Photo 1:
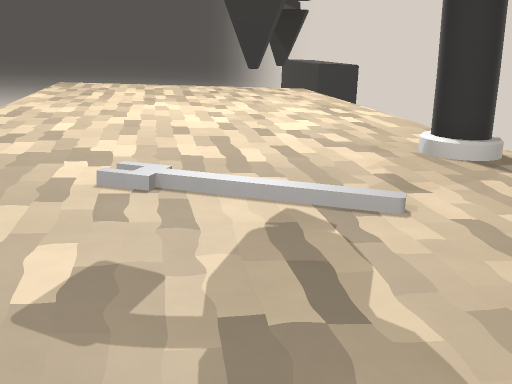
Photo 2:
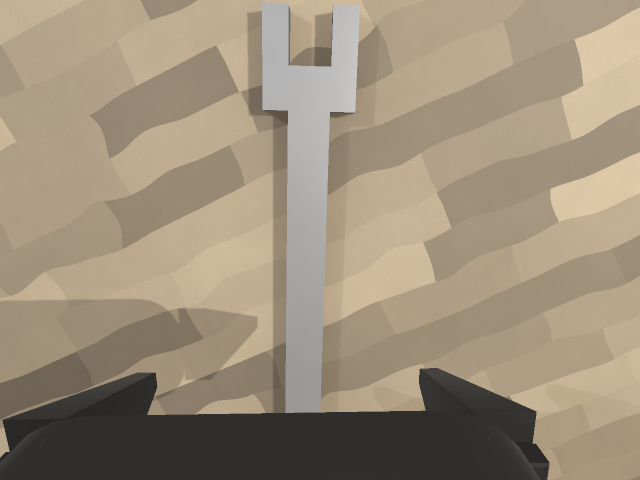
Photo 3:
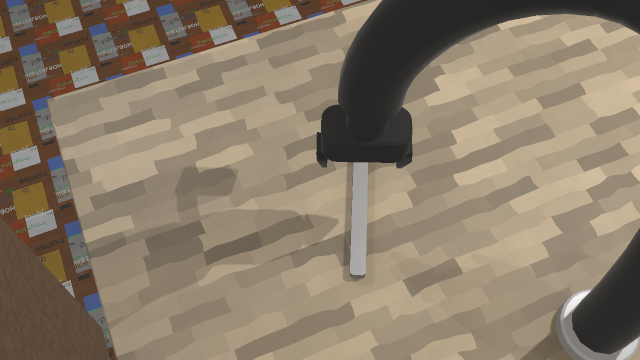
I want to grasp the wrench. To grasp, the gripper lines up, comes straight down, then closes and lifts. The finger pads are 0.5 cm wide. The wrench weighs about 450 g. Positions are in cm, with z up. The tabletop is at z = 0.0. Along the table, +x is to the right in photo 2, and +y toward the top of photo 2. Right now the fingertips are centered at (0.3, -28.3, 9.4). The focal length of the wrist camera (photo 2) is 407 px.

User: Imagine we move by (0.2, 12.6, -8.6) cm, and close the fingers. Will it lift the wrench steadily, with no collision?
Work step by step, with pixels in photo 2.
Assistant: Open fingertips: (209, 13) and (393, 11)
Their height above the table: 0.8 cm
Way in: clear.
The fingers overlap it by 0.3 cm from their tips.
Width at the pads: 4.1 cm
Once gripped, the pads press on it head-on.
Weight: about 450 g
Center of mass: (306, 236), 10.3 cm horizontally from the middle of where it's gripped
That's more twist than the pads can resist.
Answer: No.

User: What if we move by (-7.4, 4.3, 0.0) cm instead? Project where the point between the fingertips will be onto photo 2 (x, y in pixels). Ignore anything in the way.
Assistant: (21, 241)

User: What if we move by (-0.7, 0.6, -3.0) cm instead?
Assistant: (275, 319)
